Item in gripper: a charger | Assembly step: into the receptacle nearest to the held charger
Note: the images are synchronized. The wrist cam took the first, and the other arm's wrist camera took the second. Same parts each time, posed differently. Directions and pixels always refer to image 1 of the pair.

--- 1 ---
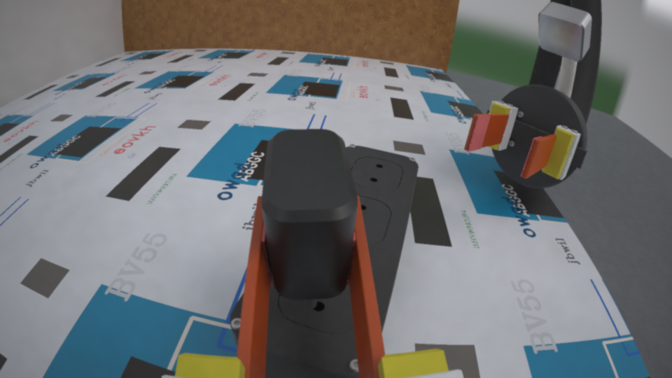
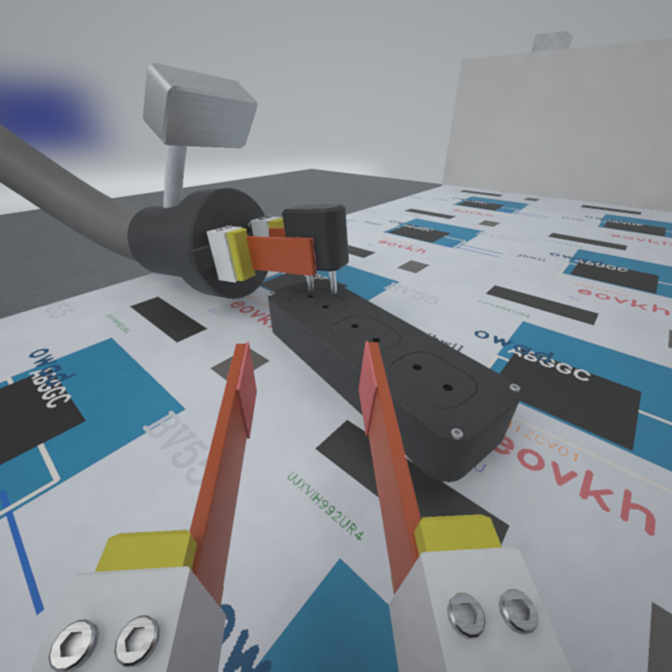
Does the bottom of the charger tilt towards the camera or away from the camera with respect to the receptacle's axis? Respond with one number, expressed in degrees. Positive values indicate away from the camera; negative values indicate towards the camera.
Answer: 7
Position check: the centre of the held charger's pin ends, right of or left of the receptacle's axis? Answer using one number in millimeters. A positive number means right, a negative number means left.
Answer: -6.9
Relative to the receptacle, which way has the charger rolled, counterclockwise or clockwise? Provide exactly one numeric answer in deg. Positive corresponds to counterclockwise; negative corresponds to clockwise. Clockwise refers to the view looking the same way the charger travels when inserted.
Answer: 24
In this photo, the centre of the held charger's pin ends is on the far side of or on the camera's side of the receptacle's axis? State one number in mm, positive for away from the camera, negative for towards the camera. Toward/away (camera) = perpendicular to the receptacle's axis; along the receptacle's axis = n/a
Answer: -1.3

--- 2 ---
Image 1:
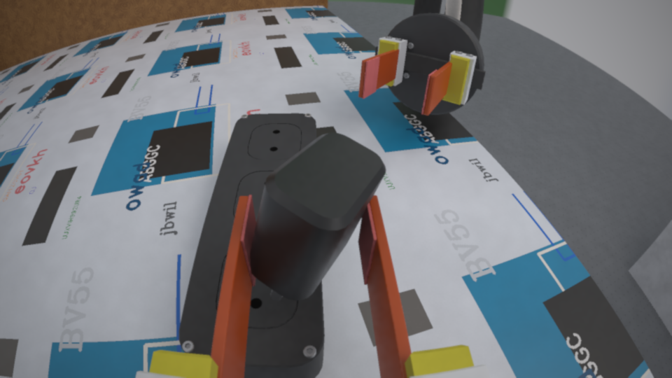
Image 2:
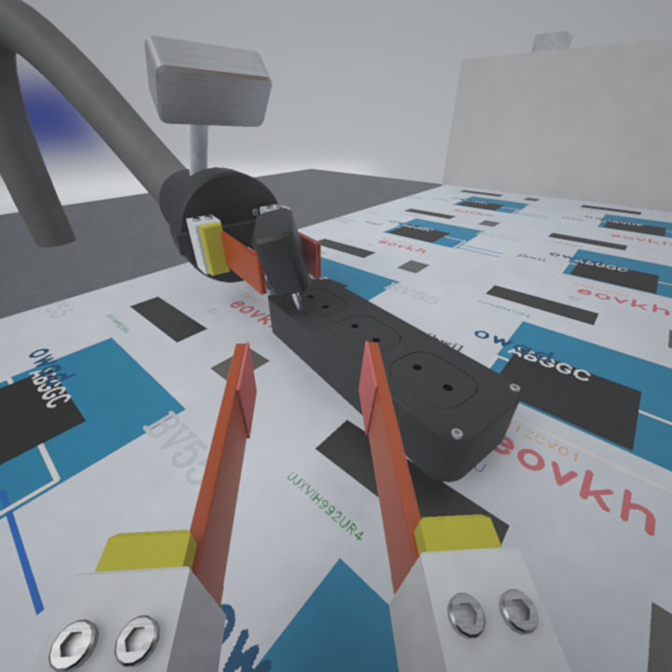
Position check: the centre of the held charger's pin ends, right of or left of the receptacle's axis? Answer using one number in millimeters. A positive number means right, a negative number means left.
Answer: 12.4
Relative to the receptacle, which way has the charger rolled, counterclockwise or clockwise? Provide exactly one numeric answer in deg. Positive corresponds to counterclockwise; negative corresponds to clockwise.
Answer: -31
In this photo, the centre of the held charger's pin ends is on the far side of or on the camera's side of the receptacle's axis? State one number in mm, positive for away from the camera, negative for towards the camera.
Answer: -3.6

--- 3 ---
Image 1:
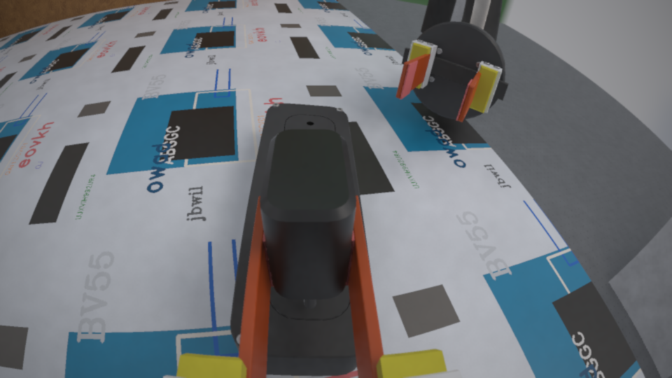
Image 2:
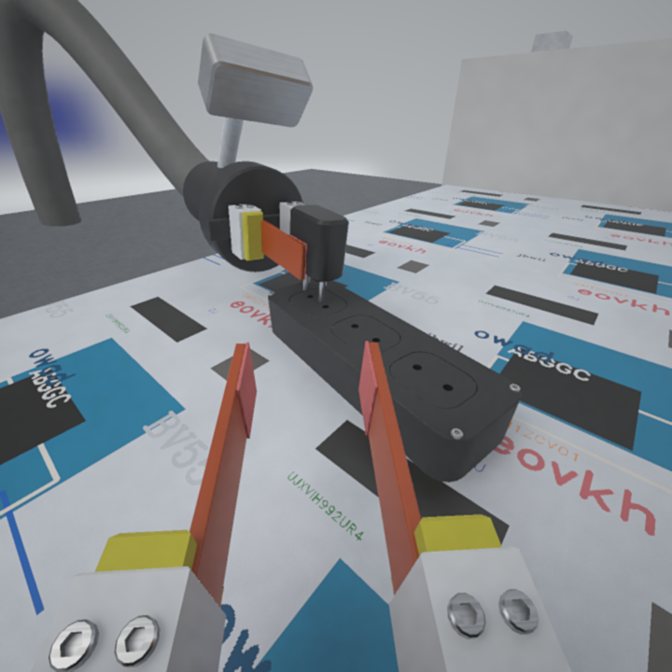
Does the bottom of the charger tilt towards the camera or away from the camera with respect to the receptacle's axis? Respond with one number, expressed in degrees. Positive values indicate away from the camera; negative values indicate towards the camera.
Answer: -3
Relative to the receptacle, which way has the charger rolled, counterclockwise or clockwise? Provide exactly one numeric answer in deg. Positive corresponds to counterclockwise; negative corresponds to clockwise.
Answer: 0
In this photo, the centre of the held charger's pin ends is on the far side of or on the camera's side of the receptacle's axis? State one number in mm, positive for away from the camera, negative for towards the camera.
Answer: -5.4

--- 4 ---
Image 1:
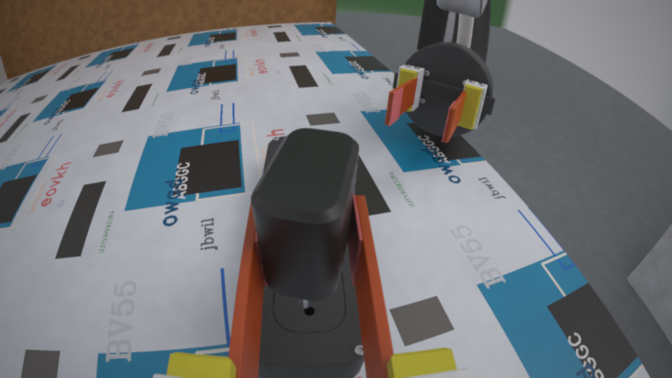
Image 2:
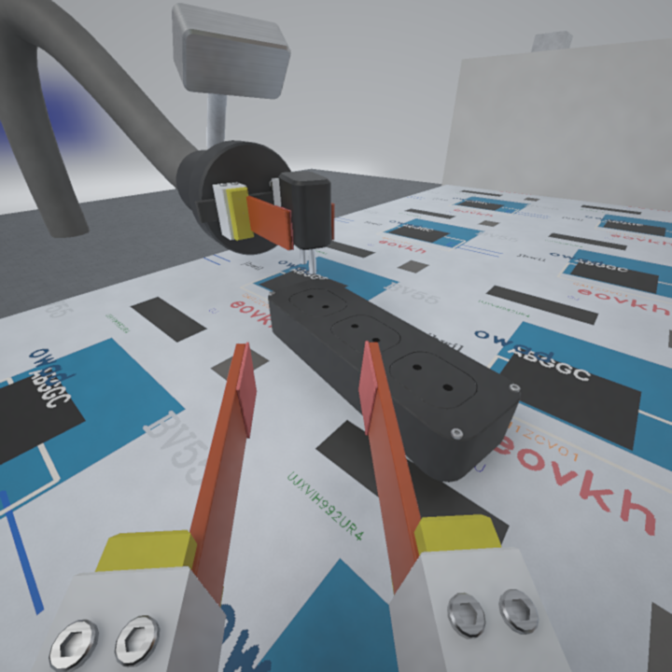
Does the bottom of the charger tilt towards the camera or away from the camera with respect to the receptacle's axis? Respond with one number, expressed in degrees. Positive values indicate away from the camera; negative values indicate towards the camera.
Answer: 0
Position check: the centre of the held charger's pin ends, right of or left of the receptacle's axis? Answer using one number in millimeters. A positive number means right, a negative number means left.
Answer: 1.0
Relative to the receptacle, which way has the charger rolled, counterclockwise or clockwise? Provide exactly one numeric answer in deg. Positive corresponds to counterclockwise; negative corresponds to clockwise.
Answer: -14
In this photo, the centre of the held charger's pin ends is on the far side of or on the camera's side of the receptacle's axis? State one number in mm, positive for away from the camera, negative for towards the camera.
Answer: -8.8

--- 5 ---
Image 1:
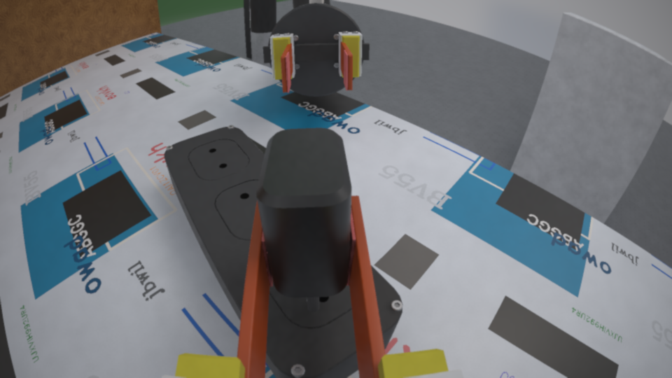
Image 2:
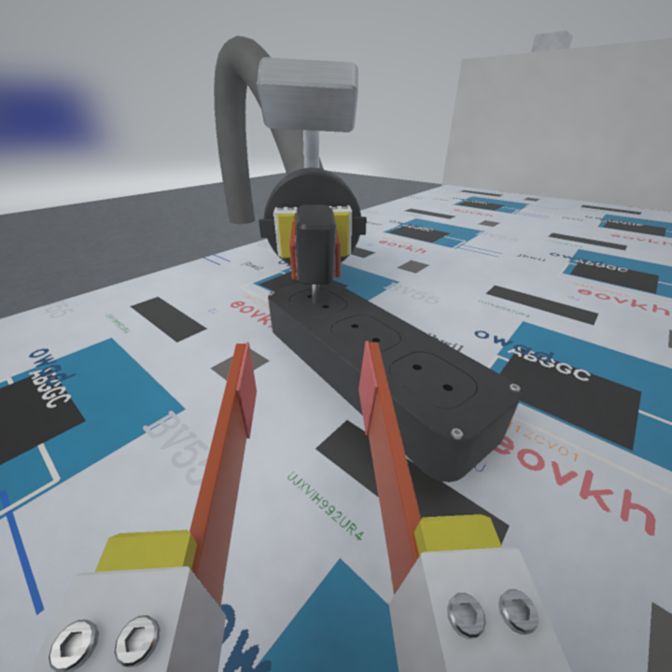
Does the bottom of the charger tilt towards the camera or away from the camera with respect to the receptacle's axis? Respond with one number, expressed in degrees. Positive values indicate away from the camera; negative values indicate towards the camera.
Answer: -5
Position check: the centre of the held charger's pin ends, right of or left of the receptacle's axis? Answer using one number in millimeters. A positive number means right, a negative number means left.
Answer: 1.6
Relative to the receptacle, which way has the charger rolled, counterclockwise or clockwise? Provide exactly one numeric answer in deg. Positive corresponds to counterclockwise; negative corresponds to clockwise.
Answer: -33
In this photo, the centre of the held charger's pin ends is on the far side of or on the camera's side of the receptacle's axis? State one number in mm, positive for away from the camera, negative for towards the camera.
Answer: -4.9

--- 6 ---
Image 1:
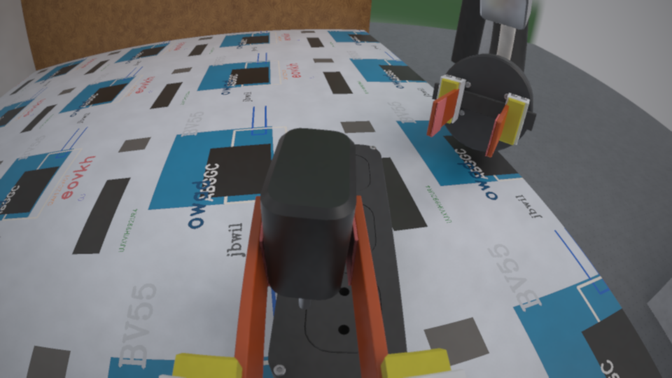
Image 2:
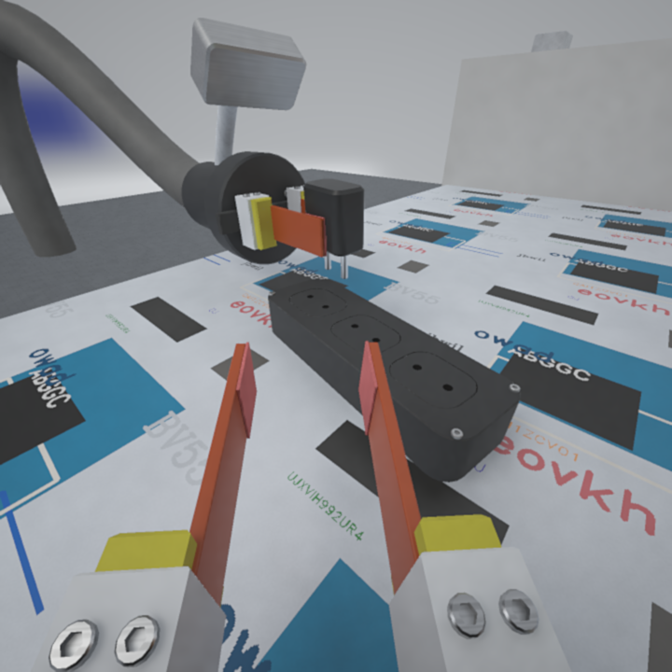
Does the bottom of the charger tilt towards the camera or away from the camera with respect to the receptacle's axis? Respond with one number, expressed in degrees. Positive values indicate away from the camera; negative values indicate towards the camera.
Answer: 0
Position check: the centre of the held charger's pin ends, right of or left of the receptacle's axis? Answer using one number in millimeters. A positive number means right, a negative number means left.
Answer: -15.4
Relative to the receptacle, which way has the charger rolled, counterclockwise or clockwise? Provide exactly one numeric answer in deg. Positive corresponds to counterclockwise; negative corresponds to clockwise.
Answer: -1
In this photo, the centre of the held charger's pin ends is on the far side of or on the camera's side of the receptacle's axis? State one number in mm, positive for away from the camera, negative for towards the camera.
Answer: 0.7
